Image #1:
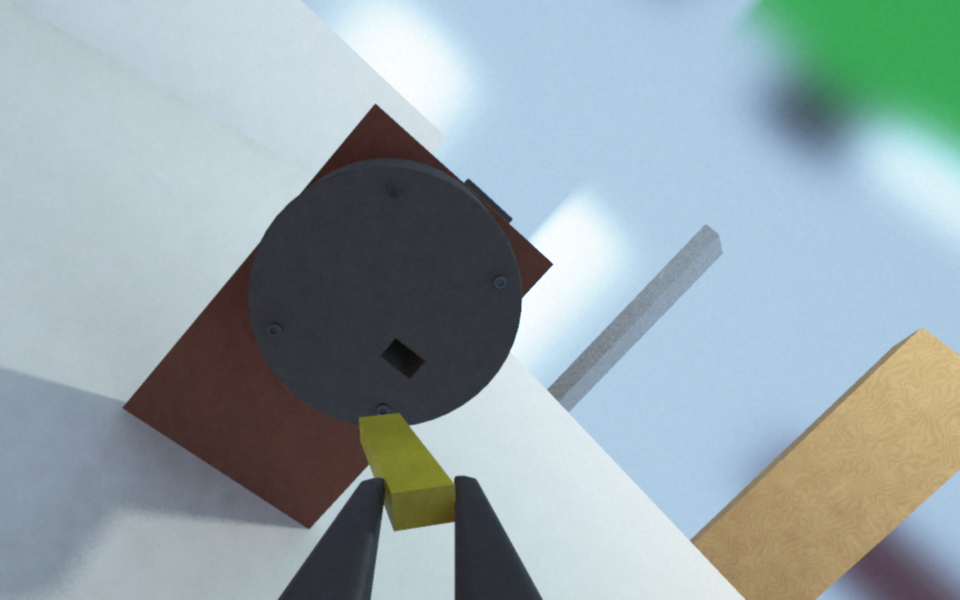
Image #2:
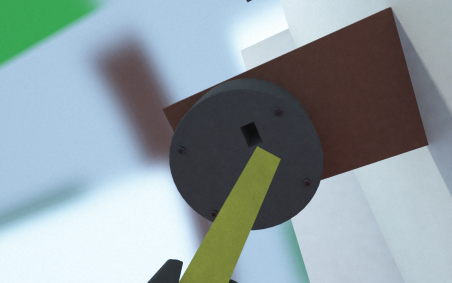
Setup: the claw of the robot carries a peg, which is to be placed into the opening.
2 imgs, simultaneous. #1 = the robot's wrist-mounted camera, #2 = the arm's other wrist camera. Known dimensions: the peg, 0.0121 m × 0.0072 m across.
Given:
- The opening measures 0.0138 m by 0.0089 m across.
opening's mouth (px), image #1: (402, 358)
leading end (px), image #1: (380, 427)
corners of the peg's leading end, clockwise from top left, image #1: (358, 417), (399, 413), (400, 436), (360, 441)
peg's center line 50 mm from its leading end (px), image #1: (404, 471)
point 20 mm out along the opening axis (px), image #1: (402, 381)
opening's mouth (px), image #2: (251, 135)
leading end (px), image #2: (265, 158)
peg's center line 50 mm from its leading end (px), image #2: (226, 237)
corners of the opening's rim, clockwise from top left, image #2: (239, 127), (253, 122), (262, 142), (249, 147)
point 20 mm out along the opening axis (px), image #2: (249, 147)
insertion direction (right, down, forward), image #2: [0.12, -0.34, 0.93]
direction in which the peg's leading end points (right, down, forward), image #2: [0.37, -0.48, 0.80]
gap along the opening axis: 40.2 mm
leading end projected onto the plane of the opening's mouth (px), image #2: (265, 131)
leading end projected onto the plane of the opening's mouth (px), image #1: (384, 374)
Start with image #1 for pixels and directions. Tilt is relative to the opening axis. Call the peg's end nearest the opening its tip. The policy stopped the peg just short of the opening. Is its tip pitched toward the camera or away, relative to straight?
Its tip is pitched away from the camera.
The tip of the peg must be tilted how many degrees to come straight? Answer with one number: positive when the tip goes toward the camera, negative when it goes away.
+16.2°
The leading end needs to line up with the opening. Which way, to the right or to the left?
right
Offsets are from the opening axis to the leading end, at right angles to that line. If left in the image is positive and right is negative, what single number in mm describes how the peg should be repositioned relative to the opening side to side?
-6.1 mm
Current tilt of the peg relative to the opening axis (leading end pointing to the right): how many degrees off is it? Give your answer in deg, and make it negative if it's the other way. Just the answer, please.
-7.9
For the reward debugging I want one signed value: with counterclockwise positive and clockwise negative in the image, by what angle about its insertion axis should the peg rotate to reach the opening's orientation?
-42.6°
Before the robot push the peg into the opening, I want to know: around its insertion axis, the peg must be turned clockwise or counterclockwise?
Clockwise
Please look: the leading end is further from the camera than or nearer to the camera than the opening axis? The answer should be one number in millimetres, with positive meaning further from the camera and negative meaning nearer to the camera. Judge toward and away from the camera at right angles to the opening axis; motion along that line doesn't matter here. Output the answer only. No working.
+6.4
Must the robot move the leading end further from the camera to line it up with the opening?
no
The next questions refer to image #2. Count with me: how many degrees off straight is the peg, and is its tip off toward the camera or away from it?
11.0 degrees, toward the camera.
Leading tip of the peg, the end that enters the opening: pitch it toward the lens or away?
Away
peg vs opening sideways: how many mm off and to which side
8.3 mm, right
